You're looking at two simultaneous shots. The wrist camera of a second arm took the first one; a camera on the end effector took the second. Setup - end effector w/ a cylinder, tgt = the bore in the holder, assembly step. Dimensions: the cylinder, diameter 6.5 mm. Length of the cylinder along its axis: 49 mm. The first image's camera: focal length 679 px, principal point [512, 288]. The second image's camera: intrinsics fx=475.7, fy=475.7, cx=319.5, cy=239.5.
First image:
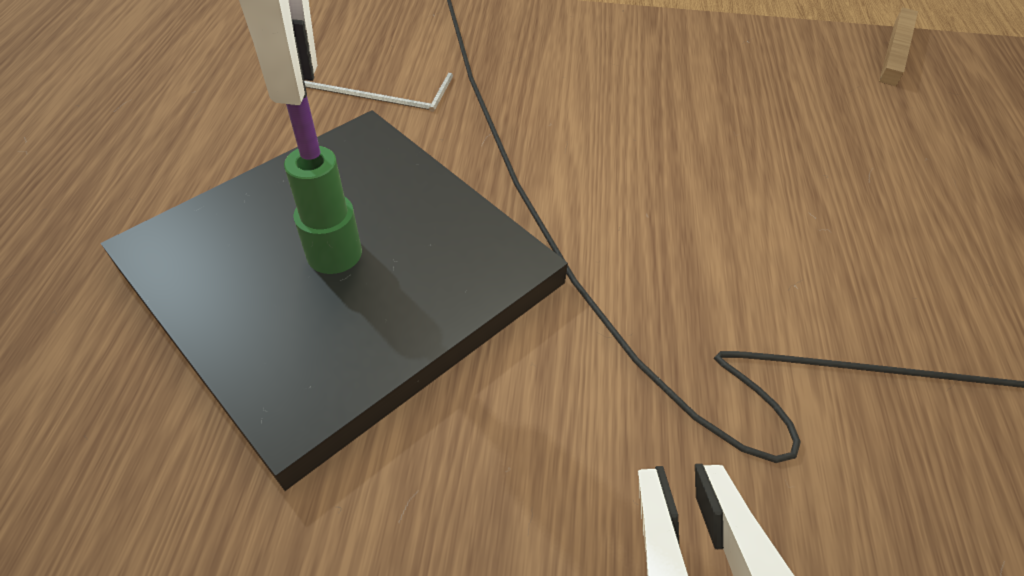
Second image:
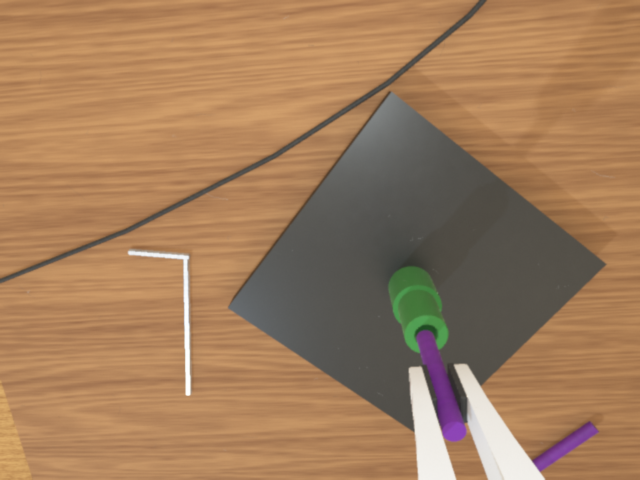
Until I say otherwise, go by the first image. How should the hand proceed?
It's lined up and straight, so slide it straight in.
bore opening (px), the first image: [309, 160]
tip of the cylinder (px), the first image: [310, 152]
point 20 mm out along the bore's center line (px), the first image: [296, 108]
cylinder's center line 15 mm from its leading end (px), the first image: [300, 113]
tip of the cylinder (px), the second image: [425, 338]
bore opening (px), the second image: [426, 335]
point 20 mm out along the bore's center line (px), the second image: [436, 365]
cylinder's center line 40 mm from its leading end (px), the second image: [447, 409]
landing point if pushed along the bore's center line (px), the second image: [424, 334]
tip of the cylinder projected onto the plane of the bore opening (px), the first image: [311, 159]
